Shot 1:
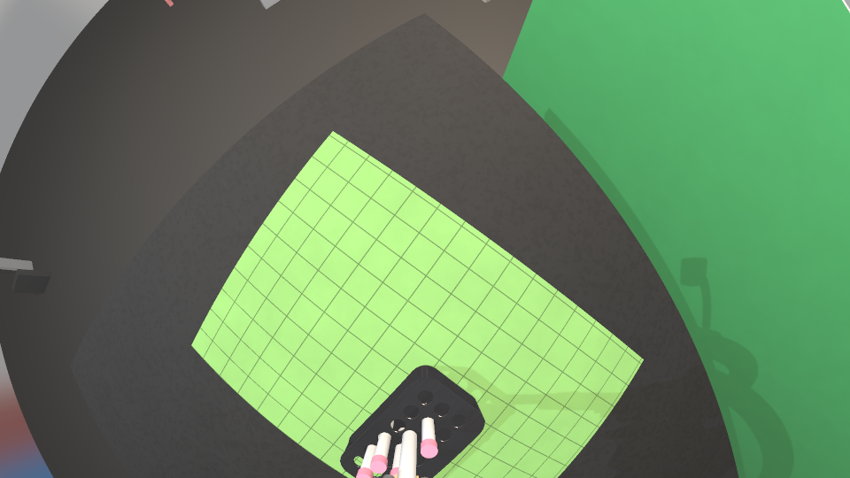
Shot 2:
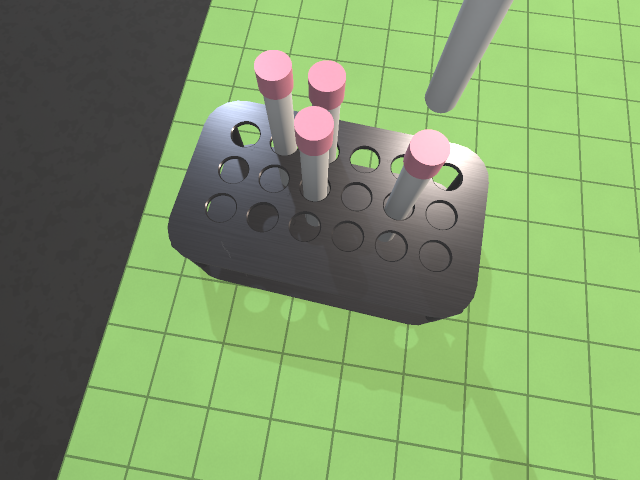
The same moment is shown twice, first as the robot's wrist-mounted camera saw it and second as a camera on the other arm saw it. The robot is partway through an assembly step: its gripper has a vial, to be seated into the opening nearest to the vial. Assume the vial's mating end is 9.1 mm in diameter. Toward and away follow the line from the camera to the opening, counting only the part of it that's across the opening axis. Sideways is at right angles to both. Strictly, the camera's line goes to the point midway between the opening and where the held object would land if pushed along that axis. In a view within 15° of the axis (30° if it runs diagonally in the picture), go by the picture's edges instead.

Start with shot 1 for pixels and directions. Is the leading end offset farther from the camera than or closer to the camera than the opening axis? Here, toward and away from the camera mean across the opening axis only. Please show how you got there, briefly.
Shot 1: leading end at (409, 435), opening at (411, 412)
Shot 2: leading end at (439, 100), opening at (405, 167)
Let g be the gap along the axis, d the offset away from shot 1's camera, and s the offset to the right in shot 1
s ≈ 0.0 mm
In shot 1 it looks 15.7 mm out along the axis: 0.42 g + 0.91 d = 15.7
In shot 2 it looks 20.6 mm out along the axis: 0.51 g - 0.65 d - 0.57 s = 20.6
Solving: g = 39.3 mm, d = -0.9 mm
Final answer: Closer
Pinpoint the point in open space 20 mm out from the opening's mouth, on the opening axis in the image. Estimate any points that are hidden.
(410, 423)
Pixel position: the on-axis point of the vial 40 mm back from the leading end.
(407, 470)
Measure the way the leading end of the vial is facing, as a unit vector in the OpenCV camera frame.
[0.01, 0.11, 0.99]
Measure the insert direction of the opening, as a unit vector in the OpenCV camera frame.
[0.01, 0.11, 0.99]
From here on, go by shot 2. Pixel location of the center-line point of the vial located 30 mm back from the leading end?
(484, 8)
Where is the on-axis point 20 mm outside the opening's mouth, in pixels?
(419, 139)
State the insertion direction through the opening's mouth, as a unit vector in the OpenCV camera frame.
[0.00, 0.29, 0.96]
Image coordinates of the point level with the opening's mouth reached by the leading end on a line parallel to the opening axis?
(408, 167)
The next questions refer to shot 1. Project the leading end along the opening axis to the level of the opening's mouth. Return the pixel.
(411, 411)
